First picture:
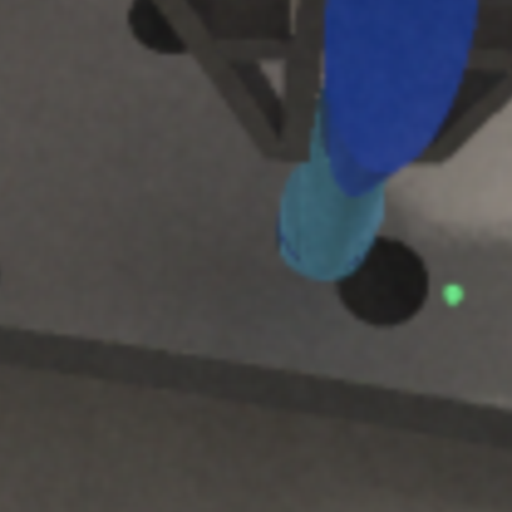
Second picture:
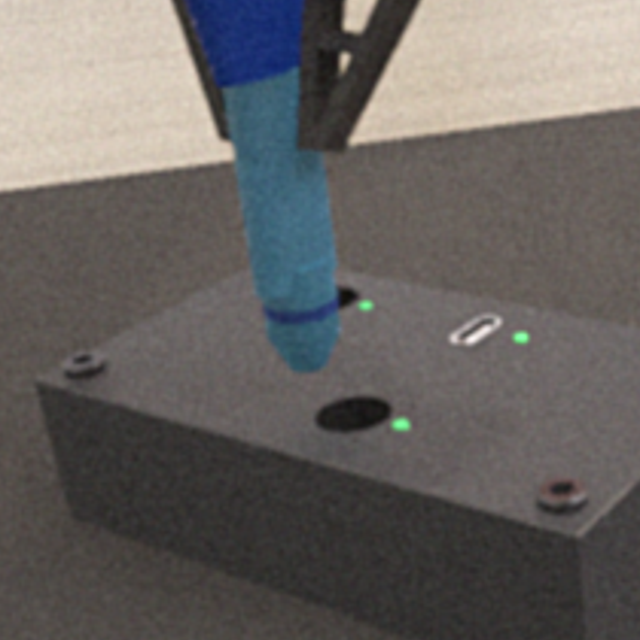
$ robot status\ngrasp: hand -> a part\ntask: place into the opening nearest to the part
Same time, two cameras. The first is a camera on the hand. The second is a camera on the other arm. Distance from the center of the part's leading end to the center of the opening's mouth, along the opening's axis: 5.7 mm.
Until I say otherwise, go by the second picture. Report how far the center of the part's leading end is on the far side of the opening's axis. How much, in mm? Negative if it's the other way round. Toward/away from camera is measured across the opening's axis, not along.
6
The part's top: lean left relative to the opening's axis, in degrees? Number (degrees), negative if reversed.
-1
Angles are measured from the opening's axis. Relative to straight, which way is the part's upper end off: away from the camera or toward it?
Its upper end is off toward the camera.
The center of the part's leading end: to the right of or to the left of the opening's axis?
Left
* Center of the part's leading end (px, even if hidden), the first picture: [318, 247]
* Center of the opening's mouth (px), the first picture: [382, 281]
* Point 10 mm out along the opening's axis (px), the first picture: [392, 256]
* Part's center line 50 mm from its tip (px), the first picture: [380, 58]
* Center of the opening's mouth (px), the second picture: [353, 414]
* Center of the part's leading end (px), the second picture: [308, 364]
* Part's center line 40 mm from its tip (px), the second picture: [269, 83]
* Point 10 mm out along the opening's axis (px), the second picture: [344, 349]
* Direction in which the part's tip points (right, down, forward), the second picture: [0.05, 0.86, 0.51]
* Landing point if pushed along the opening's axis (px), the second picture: [314, 400]
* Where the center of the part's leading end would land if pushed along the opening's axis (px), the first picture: [316, 262]
